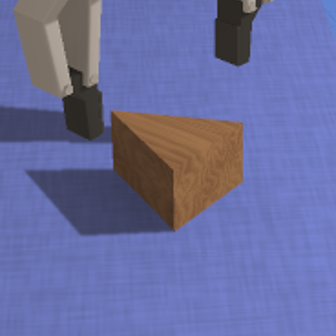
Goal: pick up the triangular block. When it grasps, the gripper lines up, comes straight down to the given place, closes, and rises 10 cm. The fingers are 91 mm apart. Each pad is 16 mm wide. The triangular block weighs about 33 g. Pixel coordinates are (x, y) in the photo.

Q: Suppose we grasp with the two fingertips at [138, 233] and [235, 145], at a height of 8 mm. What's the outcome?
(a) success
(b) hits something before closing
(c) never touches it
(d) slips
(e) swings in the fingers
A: a
